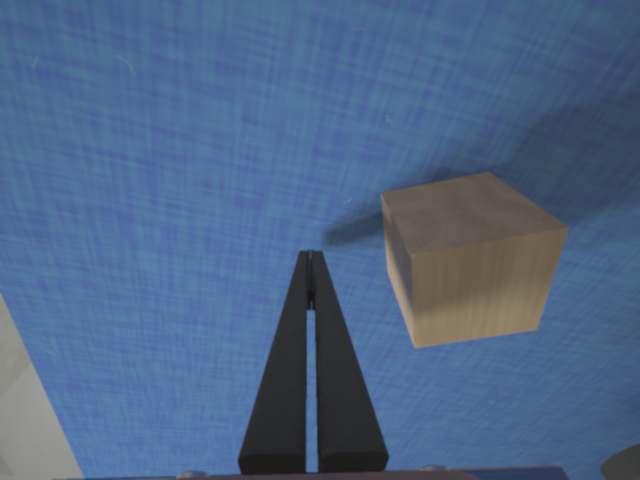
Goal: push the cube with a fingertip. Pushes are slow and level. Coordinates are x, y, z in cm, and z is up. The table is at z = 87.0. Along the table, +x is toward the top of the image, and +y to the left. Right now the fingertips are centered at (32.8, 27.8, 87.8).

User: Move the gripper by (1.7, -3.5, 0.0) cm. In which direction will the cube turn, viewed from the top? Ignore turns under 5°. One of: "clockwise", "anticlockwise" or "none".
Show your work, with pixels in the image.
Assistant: The push goes from (310, 258) to (402, 220).
In the image, it goes mostly right.
The center of mass is at (453, 256). Projected to the push's height, it's at (440, 237).
The push's line passes above the center of mass.
Pushing right, above the center of mass, turns it clockwise.
Answer: clockwise

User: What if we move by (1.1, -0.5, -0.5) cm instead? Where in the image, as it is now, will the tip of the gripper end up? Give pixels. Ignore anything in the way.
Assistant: (323, 227)
